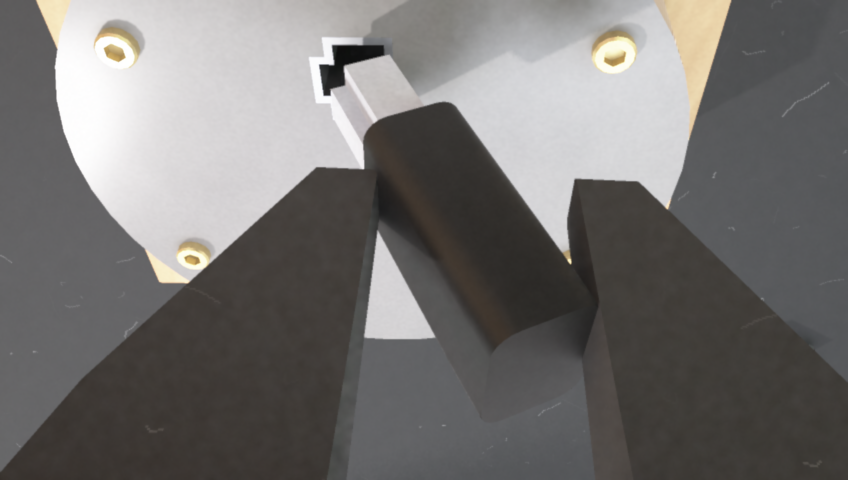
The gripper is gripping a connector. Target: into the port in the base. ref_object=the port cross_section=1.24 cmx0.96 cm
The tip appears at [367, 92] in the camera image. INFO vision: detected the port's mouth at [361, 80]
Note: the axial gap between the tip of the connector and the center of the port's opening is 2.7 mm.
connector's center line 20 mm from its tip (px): [425, 184]
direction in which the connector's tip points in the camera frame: [-0.41, -0.70, 0.59]
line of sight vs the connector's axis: 42.7 deg
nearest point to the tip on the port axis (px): [359, 92]
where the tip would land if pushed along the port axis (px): [369, 81]
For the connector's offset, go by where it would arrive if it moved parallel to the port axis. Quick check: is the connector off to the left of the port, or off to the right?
It's off to the right.
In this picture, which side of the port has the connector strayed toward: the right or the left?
It has strayed toward the right.
